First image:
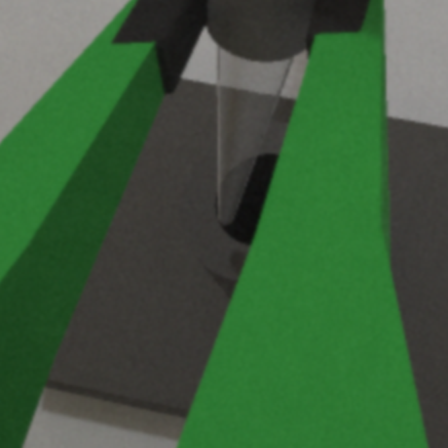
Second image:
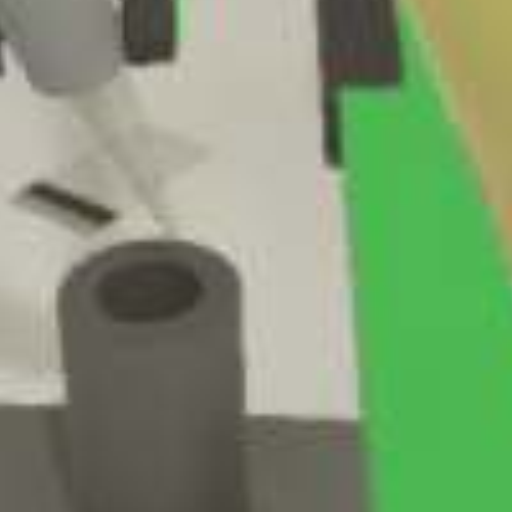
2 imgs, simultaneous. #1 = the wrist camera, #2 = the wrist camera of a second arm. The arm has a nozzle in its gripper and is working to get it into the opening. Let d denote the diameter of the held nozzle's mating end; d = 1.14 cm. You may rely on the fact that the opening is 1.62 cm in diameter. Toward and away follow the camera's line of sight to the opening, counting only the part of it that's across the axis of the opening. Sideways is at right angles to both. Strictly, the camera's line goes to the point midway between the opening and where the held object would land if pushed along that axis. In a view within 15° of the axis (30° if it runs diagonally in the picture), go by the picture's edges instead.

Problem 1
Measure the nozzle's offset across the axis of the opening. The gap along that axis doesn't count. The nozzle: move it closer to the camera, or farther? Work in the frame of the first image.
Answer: Farther
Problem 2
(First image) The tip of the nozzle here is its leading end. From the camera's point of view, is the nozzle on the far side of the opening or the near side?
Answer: The near side
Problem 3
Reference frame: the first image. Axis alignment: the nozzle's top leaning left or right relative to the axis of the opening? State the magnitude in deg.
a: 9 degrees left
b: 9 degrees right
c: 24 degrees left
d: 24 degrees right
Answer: d
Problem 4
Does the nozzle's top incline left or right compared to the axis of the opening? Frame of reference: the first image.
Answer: right
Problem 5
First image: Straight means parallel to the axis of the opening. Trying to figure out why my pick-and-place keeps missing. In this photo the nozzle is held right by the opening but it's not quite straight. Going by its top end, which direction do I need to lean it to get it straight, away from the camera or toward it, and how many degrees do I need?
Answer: Toward the camera, 7°
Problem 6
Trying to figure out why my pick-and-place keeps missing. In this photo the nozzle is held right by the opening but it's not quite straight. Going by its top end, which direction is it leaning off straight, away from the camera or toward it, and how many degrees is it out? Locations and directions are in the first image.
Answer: Away from the camera, 7°
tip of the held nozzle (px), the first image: [225, 218]
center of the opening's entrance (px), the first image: [264, 198]
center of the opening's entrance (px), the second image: [149, 290]
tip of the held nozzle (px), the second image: [173, 230]
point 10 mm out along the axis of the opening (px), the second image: [146, 235]
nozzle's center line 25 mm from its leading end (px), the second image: [119, 132]
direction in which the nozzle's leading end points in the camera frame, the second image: [0.22, 0.66, 0.72]
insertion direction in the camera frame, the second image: [0.00, 0.90, 0.43]
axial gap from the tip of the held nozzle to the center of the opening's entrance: 6.6 mm
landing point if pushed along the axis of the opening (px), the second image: [175, 266]
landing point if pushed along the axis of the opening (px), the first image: [234, 232]
